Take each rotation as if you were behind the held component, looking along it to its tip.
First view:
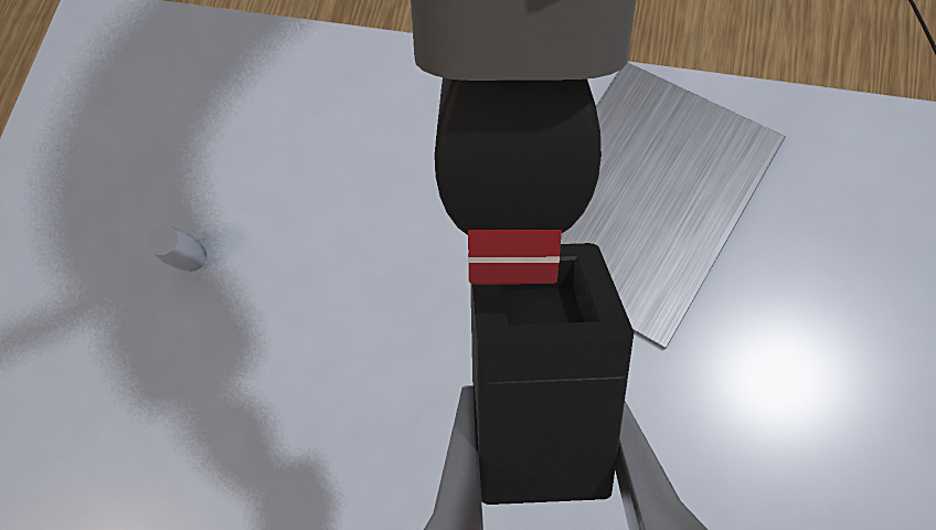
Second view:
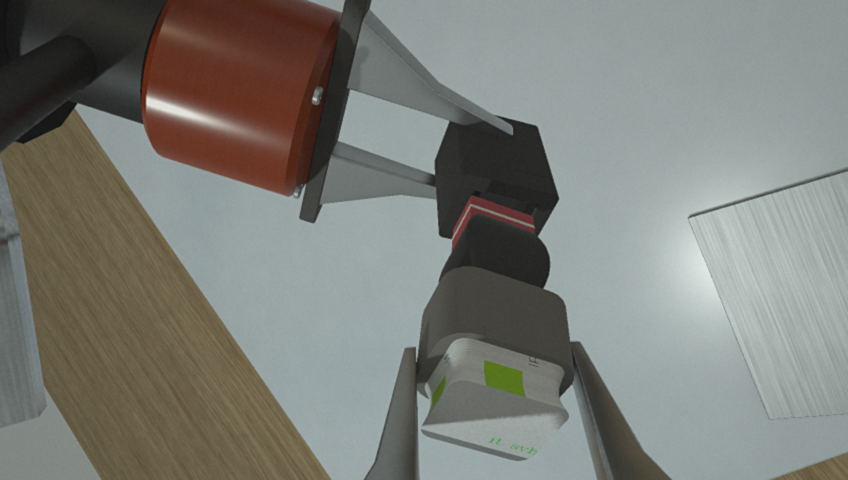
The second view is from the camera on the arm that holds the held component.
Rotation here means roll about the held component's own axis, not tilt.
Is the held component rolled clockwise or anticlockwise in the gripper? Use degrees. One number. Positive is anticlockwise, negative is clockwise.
-21

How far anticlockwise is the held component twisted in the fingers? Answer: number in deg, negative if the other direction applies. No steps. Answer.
-21
